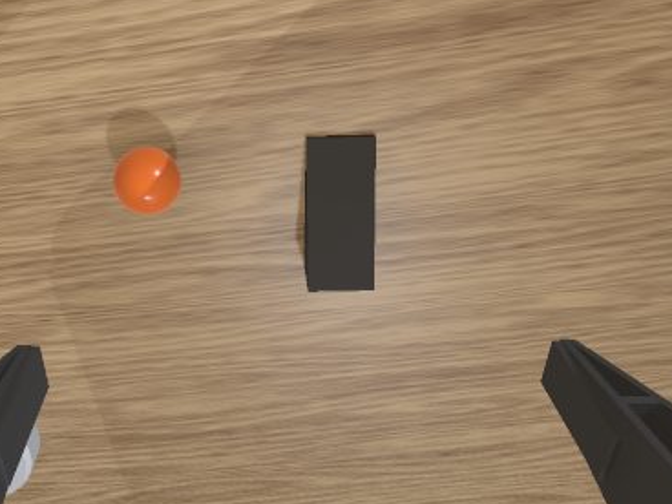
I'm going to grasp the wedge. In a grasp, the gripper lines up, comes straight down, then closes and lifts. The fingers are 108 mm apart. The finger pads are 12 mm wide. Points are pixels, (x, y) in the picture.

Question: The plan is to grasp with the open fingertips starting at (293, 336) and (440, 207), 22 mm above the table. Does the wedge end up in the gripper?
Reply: No.
